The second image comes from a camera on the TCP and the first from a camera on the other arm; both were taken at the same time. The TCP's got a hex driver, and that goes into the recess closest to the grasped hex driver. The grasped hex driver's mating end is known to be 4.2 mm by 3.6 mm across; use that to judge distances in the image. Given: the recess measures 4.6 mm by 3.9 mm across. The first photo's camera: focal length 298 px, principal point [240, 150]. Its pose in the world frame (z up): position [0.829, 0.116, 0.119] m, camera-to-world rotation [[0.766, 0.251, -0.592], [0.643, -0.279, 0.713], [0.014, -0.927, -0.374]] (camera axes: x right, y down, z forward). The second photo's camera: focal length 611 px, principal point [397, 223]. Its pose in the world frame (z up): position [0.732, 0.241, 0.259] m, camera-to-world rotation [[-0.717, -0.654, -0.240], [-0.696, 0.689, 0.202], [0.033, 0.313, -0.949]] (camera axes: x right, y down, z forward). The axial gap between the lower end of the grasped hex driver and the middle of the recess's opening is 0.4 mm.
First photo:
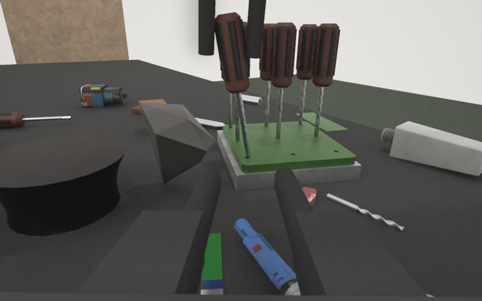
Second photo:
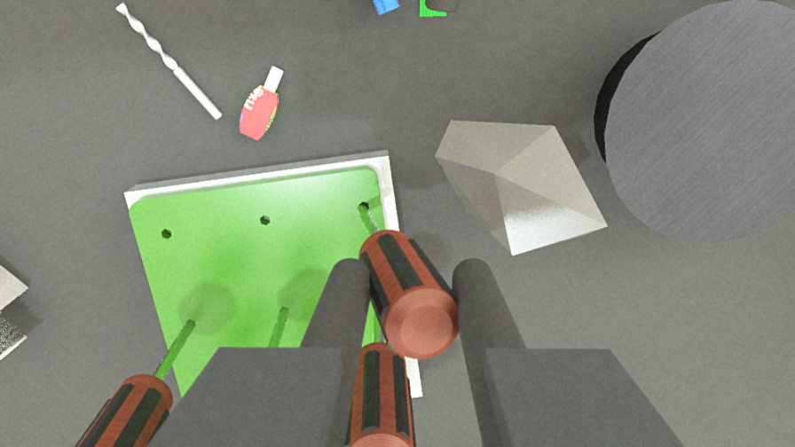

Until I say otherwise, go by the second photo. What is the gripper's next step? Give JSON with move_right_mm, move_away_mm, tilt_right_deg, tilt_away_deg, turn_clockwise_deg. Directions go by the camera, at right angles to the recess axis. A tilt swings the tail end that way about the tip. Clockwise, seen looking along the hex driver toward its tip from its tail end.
{"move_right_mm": 0.9, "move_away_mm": -1.1, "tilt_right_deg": -9, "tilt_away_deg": 3, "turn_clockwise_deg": -3}
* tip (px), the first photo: [248, 156]
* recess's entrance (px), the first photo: [247, 157]
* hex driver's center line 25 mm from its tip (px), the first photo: [244, 129]
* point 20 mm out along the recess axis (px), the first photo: [247, 135]
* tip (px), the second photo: [361, 209]
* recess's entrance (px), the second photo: [364, 206]
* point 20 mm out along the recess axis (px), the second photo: [363, 221]
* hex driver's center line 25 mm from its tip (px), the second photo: [371, 226]
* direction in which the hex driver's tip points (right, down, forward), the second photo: [-0.19, -0.28, 0.94]
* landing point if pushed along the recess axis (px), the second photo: [361, 209]
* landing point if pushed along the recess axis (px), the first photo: [248, 157]

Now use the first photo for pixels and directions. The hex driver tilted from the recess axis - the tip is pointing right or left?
right

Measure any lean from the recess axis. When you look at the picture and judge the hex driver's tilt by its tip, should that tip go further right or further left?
The tip should go further left.
